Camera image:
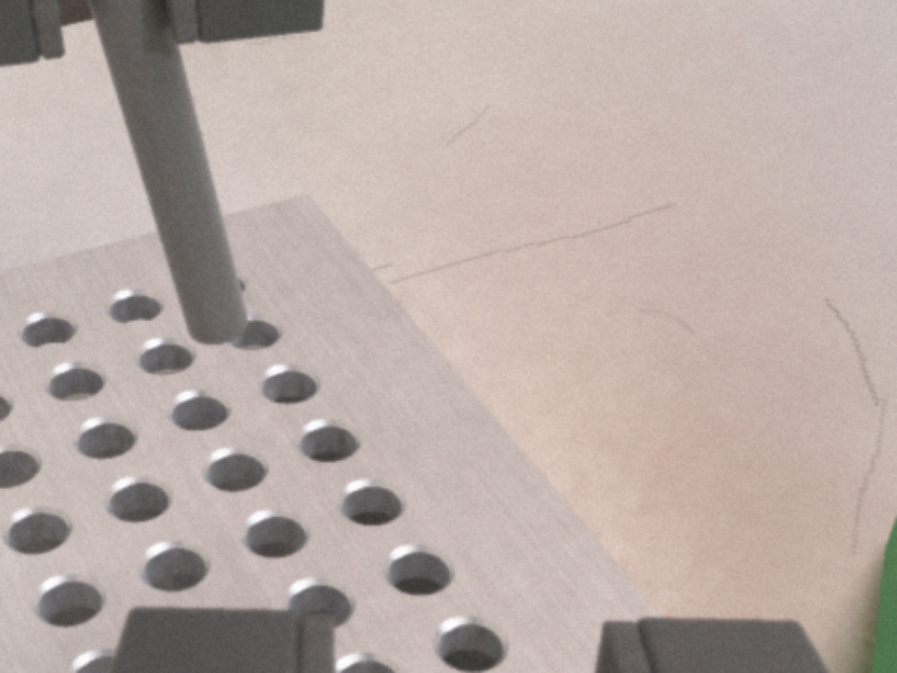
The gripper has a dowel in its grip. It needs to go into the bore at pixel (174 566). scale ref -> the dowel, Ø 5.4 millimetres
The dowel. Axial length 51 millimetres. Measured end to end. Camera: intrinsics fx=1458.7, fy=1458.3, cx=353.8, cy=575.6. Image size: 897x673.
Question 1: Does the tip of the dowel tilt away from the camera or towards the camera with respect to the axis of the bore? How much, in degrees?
away, 5.3°

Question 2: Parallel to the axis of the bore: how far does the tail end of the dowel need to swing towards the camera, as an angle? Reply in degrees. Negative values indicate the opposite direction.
-5.3

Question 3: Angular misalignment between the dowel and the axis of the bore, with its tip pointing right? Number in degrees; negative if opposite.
8.3

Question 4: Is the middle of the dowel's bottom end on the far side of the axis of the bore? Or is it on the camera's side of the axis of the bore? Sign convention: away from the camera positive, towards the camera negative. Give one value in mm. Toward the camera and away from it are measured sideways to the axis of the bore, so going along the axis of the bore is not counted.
0.8

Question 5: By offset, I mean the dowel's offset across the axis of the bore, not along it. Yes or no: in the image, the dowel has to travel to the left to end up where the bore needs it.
Yes
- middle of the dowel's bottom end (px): (219, 329)
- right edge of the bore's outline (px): (205, 562)
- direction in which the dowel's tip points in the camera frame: [0.13, 0.61, 0.78]

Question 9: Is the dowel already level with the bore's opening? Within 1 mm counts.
no
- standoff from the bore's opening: 27.7 mm
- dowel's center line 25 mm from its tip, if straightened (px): (196, 58)
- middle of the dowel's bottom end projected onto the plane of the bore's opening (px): (238, 553)
